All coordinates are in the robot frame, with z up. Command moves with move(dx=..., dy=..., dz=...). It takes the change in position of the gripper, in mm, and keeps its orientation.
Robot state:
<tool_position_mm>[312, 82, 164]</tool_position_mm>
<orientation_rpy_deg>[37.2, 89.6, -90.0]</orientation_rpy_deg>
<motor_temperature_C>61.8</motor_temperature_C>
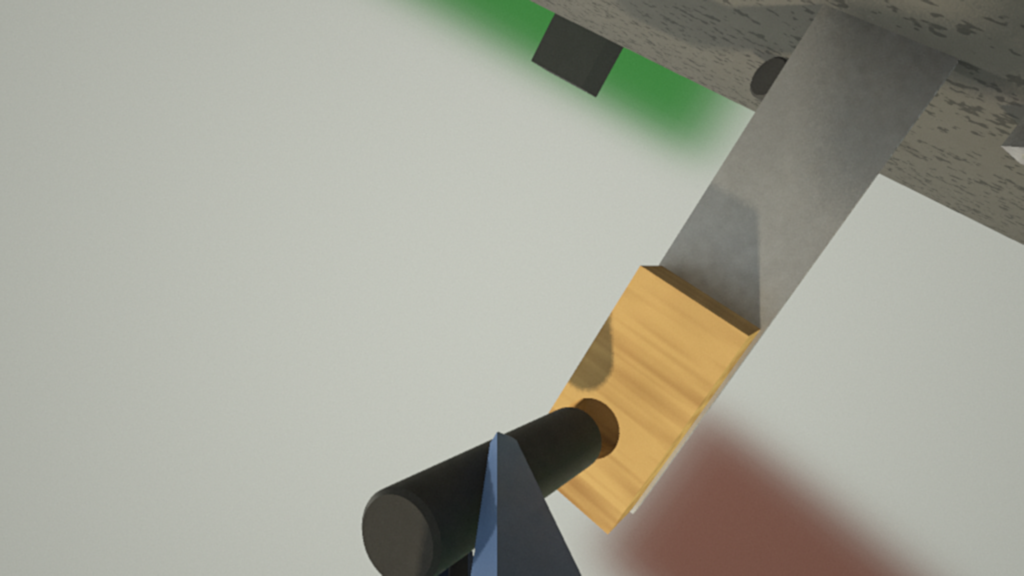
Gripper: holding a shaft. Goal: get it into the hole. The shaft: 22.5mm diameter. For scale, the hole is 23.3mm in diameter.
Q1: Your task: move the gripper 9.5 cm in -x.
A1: move(dx=-95, dy=0, dz=0)
